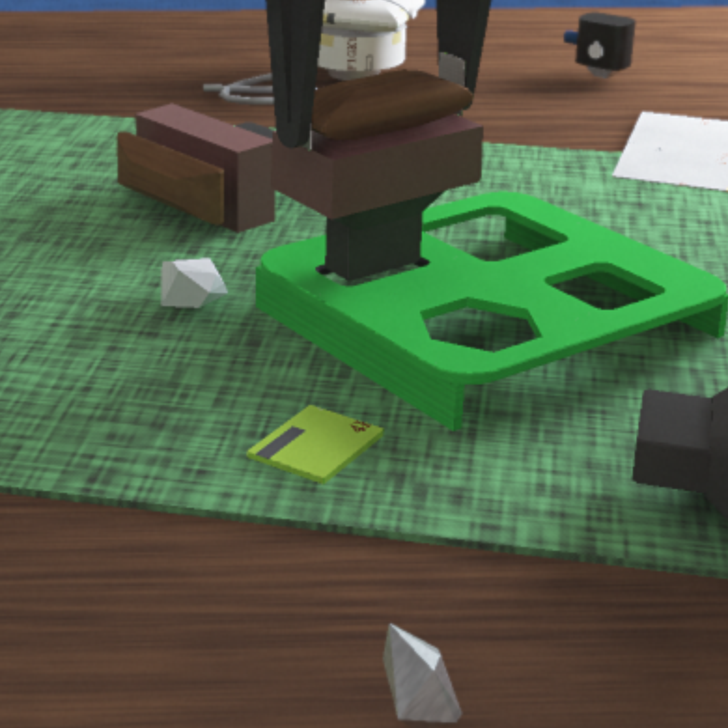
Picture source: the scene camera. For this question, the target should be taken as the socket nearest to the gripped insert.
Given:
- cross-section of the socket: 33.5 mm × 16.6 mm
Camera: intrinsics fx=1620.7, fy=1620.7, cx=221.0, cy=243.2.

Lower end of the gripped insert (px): (372,265)
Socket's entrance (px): (372,265)
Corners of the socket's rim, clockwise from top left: (314,268), (397,245), (430,263), (346,286)
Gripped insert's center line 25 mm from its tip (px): (376,191)
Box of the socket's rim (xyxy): [314, 245, 430, 286]
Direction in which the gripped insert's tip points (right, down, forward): [0.00, 0.92, 0.39]
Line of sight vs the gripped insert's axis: 67 deg
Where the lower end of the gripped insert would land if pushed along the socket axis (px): (372,265)
